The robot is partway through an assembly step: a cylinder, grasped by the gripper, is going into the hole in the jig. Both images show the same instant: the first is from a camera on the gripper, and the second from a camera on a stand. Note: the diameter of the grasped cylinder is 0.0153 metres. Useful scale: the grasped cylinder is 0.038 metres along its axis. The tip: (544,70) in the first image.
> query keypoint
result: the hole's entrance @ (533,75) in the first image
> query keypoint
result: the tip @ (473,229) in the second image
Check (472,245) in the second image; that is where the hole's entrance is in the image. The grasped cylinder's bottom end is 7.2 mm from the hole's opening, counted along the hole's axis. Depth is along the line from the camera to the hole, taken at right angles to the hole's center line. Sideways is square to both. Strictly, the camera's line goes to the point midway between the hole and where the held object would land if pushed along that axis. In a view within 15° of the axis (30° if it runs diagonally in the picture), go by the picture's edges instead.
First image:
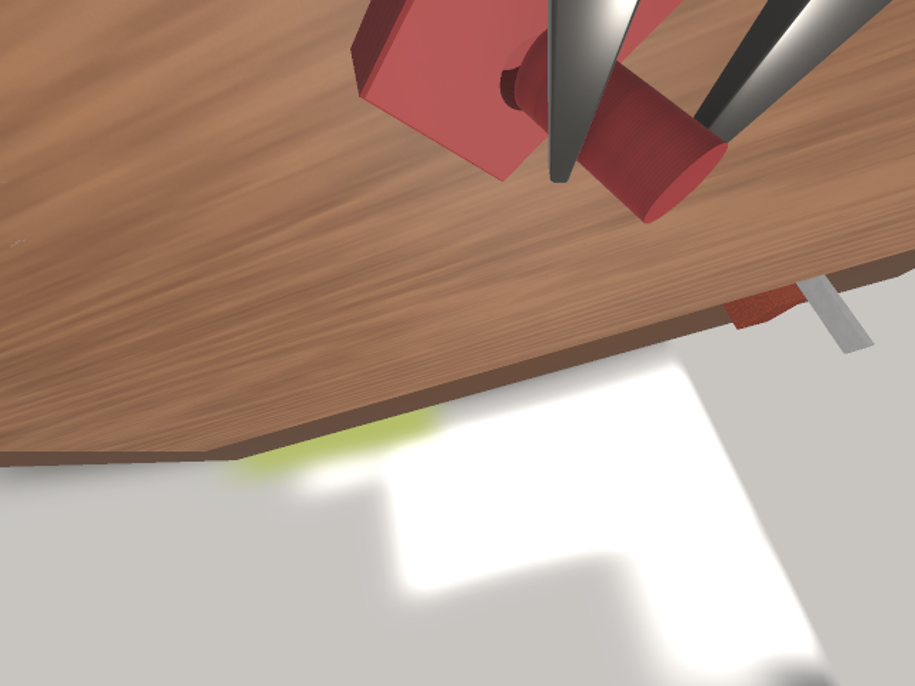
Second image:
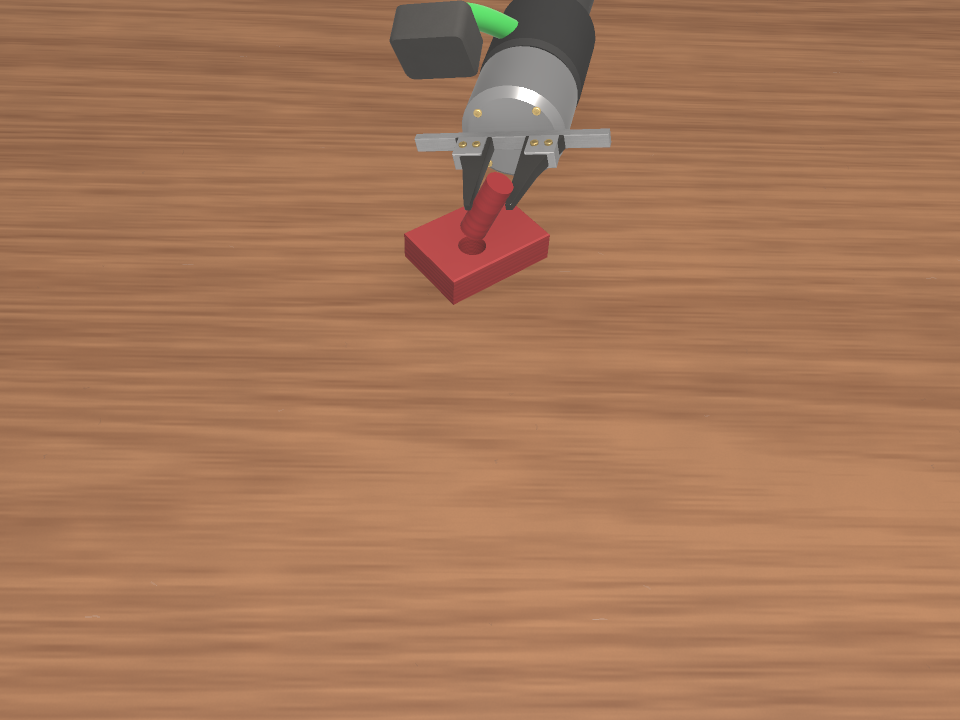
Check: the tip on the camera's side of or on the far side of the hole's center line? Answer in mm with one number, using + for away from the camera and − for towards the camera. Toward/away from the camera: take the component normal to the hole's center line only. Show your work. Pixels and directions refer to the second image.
The second image: tip at (473,229), hole at (472,245)
The first image: tip at (544,70), hole at (533,75)
Let g be the gap along the axis, d the offset away from the second image's camera, and s the offset to the right in the second image
s ≈ 0.1 mm
In the second image it looks 8.9 mm out along the axis: 0.74 g + 0.67 d = 8.9
In the first image it looks 0.6 mm out along the axis: 0.62 g - 0.72 d + 0.32 s = 0.6
Solving: g = 7.2 mm, d = 5.4 mm
=> 5.4
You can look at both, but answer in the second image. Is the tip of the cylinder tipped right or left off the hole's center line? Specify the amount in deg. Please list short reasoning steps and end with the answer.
Tip at (473,229)
30 mm back along its center line: (494,192)
If it were straight, that would be at (474,186)
The difference has a component of 19.8 px right
At about 1.89 px/mm, that's 19.8 / 1.89 = 10.5 mm
Its rear end leans asin(10.5 / 30) = 20° that way, so its tip points left
=> left, 20°
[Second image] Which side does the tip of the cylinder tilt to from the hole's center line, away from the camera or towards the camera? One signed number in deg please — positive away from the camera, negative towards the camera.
4
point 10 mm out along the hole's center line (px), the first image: (547,105)
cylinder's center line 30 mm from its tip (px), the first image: (651,160)
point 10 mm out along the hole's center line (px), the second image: (472,231)
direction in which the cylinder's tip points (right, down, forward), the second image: [-0.38, 0.54, 0.75]
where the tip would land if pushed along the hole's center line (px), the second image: (472,239)
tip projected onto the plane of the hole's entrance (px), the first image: (534,49)
